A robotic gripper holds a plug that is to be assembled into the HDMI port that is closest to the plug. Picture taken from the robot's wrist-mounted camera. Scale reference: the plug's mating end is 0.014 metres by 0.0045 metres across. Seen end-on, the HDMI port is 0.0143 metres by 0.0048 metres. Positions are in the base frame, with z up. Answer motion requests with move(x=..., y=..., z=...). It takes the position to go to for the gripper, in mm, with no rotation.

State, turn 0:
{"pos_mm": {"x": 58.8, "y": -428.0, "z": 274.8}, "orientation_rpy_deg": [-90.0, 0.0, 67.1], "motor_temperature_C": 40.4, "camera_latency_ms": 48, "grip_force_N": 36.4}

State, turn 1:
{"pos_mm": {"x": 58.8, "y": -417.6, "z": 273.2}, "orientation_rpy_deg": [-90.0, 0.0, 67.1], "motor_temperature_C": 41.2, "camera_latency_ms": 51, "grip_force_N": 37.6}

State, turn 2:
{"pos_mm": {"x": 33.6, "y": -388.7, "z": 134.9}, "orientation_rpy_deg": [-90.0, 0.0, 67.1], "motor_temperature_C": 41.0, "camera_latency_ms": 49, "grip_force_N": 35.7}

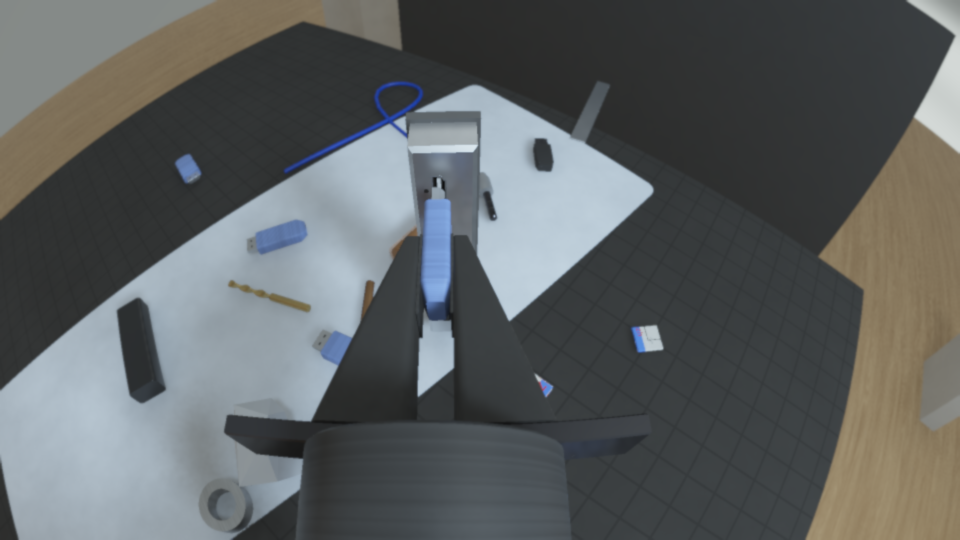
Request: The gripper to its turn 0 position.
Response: move(x=58.8, y=-428.0, z=274.8)
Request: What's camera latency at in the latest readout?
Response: 49 ms
